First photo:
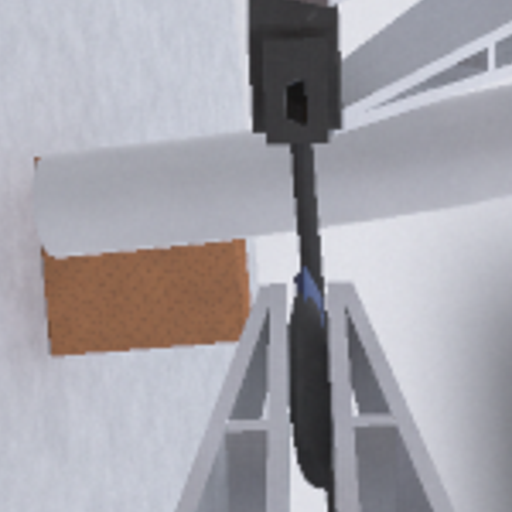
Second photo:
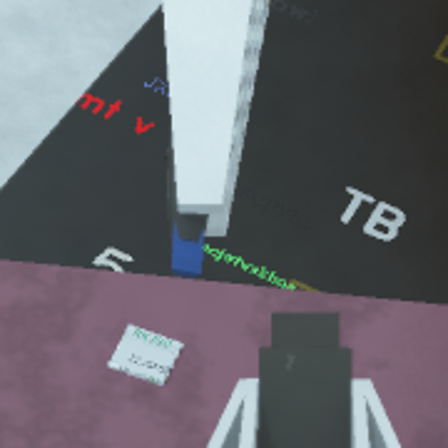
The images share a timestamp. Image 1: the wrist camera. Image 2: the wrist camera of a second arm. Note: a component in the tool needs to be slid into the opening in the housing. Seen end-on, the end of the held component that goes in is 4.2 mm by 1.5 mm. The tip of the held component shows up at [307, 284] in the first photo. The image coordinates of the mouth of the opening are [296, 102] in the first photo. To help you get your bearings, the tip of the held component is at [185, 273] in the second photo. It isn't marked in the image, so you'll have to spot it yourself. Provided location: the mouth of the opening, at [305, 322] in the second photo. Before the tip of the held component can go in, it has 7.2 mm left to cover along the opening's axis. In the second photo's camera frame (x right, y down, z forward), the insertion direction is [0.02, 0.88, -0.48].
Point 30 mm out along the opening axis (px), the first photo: [299, 249]
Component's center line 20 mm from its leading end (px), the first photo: [310, 395]
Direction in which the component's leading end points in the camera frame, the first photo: [-0.08, -0.40, 0.92]
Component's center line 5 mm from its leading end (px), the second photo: [186, 241]
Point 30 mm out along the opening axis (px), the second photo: [307, 136]
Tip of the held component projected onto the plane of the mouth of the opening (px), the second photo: [182, 320]
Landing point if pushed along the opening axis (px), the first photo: [306, 249]

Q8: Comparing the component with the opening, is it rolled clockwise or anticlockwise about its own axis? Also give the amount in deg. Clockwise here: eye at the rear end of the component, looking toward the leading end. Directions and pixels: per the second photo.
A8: 23° anticlockwise

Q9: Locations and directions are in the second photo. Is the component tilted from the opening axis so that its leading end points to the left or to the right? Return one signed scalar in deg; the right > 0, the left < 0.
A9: 0

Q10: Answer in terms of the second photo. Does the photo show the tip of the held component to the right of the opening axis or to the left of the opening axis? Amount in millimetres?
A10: 16 mm left

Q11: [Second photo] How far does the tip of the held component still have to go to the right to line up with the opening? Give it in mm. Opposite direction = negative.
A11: 16

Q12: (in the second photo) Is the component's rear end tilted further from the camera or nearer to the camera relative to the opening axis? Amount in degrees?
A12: 0°

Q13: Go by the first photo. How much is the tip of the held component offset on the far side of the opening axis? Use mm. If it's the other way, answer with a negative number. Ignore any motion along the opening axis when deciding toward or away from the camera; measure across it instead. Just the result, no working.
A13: 16

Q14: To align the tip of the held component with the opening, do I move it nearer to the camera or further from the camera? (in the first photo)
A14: Nearer
